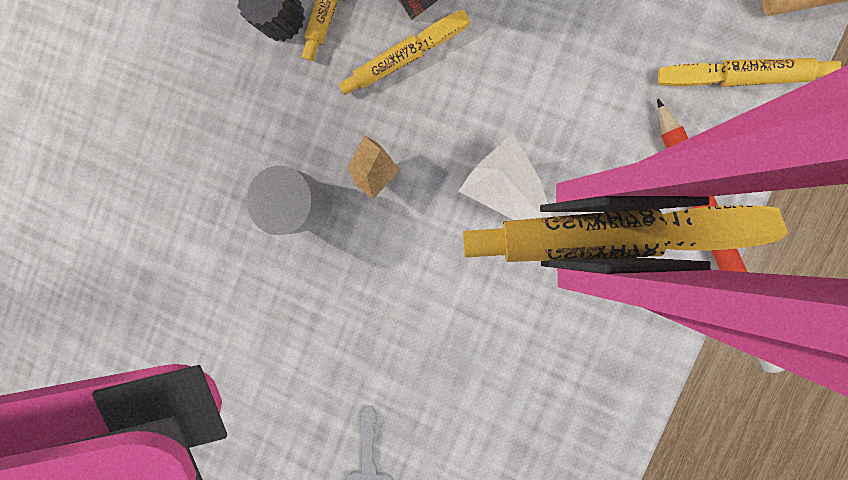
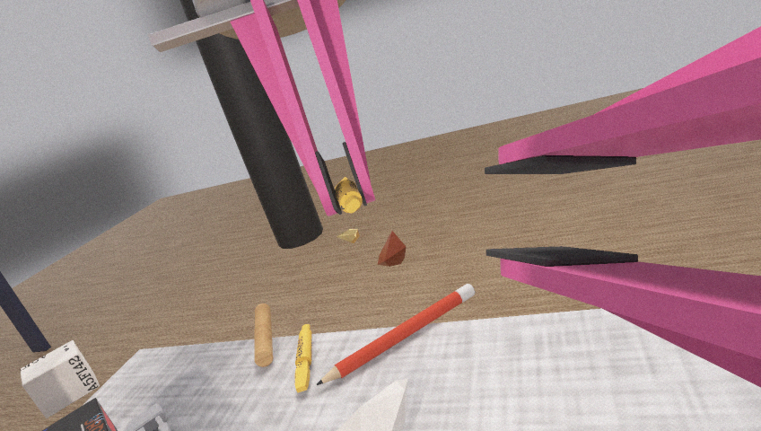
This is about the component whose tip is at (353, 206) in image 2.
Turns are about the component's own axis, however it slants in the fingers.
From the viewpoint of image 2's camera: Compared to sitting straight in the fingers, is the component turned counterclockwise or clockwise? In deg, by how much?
counterclockwise, 26.6°

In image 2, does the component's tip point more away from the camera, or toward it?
toward

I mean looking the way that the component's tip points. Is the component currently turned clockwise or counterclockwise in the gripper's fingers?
clockwise
